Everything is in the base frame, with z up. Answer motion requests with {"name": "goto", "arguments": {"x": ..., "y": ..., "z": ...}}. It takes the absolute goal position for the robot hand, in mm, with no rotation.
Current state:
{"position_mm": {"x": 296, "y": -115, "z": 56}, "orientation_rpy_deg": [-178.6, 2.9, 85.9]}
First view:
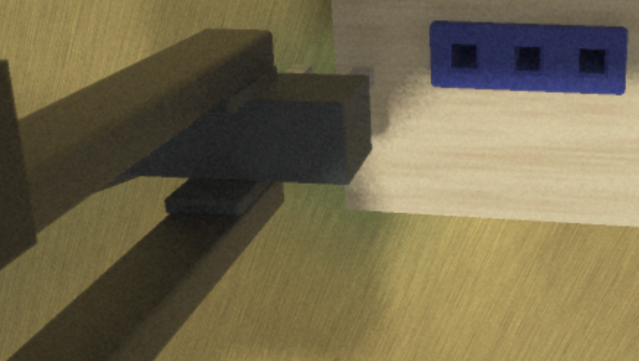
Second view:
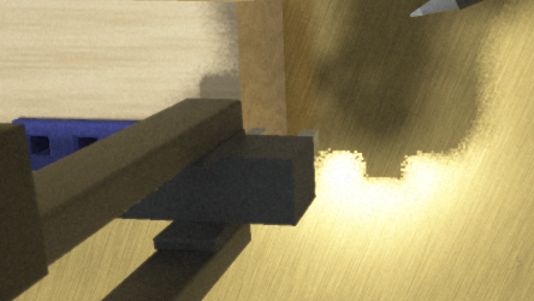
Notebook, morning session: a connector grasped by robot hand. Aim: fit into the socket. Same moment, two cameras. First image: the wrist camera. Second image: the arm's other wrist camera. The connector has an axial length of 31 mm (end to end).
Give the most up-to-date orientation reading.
[-178.6, 2.9, 85.9]

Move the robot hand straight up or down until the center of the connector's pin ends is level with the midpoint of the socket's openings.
{"name": "goto", "arguments": {"x": 296, "y": -115, "z": 55}}

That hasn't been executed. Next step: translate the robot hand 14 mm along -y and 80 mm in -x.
{"name": "goto", "arguments": {"x": 216, "y": -129, "z": 56}}
